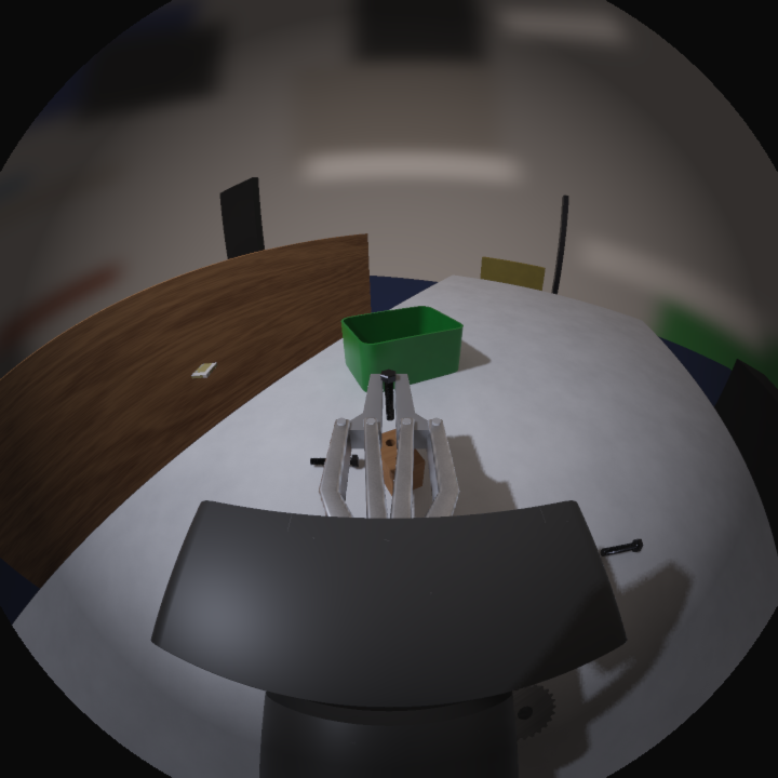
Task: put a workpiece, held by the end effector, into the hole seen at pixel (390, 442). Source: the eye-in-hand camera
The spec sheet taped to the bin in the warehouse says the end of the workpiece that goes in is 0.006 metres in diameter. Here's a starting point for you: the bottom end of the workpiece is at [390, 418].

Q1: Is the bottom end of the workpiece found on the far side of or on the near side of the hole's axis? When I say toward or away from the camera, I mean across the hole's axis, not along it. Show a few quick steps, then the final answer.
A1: Tip at [390, 418], hole at [390, 442]
Gap along the axis ≈ 11.6 mm
Pushed straight in, it lands at [390, 430]
Its miss has a component of 12.2 px to the far side
Scale that way ≈ 0.97 px/mm
Offset = 12.2 / 0.97 = 12.6 mm
Final answer: Far side

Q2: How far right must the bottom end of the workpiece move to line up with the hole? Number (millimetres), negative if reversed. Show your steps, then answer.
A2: Tip at [390, 418], hole at [390, 442]
Gap along the axis ≈ 11.6 mm
Pushed straight in, it lands at [390, 430]
Its miss has a component of 0.3 px right
Scale that way ≈ 1.4 px/mm
Offset = 0.3 / 1.4 = 0.2 mm
Final answer: -0.2
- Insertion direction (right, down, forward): [0.02, 0.83, 0.56]
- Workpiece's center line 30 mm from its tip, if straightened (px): [389, 382]
